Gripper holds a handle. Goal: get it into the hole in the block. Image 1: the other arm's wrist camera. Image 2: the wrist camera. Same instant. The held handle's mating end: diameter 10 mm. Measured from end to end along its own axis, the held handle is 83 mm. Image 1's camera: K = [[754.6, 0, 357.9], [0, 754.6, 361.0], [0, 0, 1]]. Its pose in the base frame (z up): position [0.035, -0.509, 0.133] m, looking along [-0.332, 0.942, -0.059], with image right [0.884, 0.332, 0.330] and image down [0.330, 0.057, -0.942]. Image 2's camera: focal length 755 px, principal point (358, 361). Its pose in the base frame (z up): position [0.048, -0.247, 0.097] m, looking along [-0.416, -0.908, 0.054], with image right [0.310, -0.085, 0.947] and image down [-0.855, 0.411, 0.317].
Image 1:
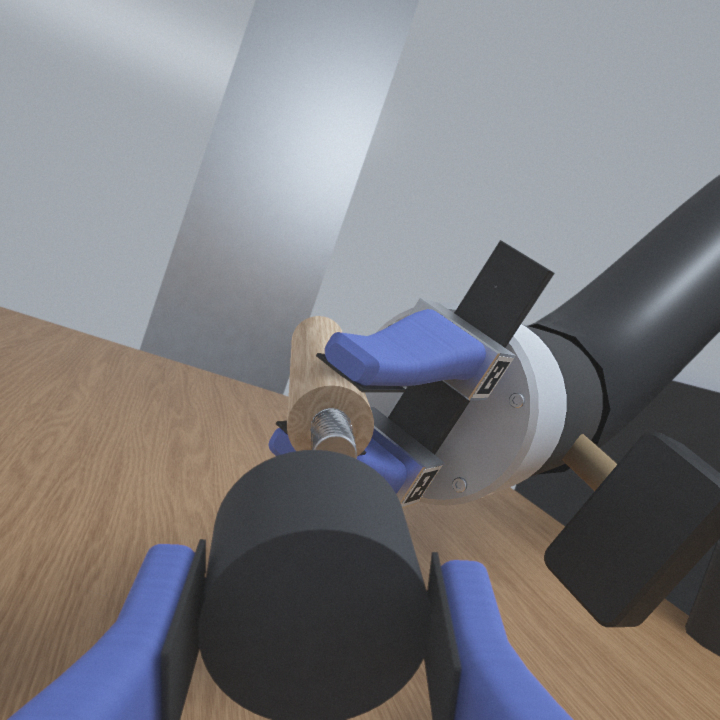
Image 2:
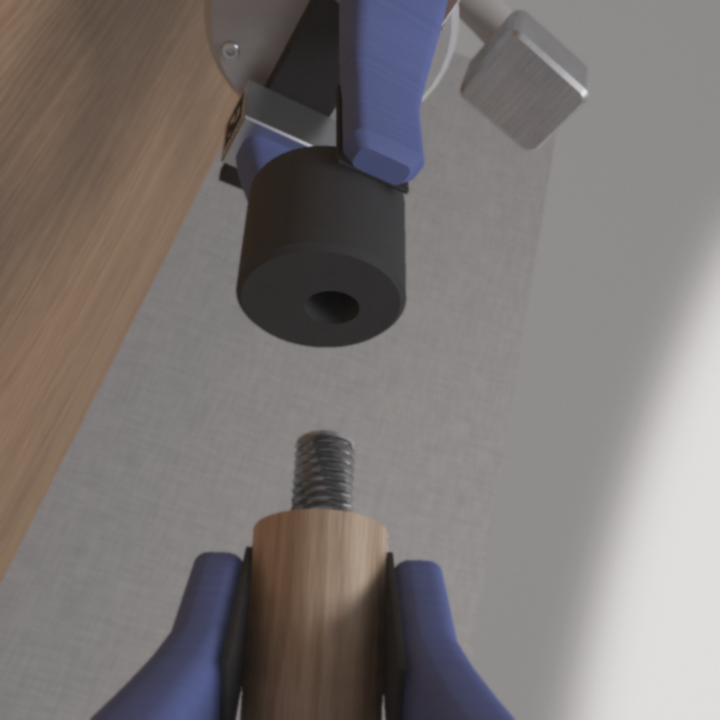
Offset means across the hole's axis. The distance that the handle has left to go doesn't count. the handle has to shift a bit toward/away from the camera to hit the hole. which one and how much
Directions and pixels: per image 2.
away, 7 mm
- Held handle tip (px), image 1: (335, 455)
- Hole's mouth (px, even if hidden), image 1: (310, 520)
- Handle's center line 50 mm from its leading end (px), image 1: (323, 376)
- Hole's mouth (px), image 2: (332, 308)
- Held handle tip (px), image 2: (325, 442)
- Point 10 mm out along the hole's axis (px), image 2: (329, 350)
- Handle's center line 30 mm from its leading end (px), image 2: (315, 630)
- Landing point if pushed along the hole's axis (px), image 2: (333, 284)
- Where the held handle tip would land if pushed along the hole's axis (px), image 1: (347, 537)
